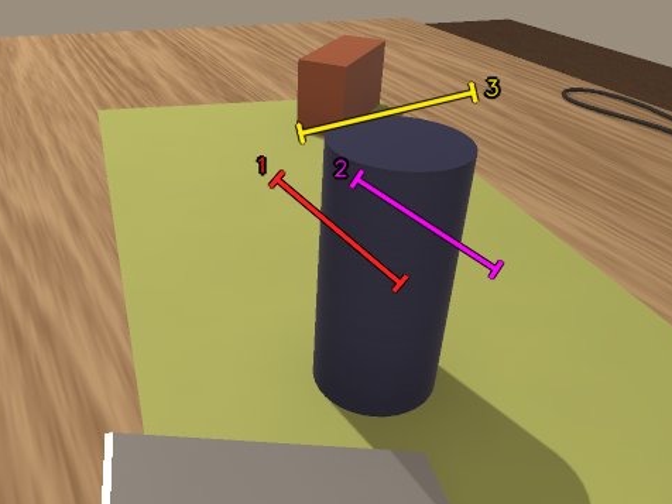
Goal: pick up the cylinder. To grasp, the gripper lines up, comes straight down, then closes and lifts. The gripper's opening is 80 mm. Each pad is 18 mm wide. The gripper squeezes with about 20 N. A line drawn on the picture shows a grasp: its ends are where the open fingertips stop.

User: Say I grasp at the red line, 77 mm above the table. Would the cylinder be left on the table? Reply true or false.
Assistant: true
